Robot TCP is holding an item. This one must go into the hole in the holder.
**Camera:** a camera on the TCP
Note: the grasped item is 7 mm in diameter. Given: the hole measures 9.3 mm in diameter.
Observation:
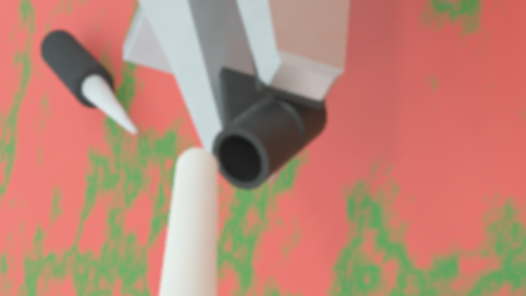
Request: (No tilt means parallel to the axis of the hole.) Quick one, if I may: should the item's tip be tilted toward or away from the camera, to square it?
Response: Toward
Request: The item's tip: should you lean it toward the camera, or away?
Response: toward
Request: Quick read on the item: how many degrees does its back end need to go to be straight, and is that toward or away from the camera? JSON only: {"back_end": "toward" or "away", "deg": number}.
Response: {"back_end": "away", "deg": 31.7}
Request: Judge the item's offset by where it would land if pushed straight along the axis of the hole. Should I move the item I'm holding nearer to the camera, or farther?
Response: I should move it farther.
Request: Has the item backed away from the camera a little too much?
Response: No
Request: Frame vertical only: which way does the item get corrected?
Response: Toward the bottom
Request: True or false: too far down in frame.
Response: False
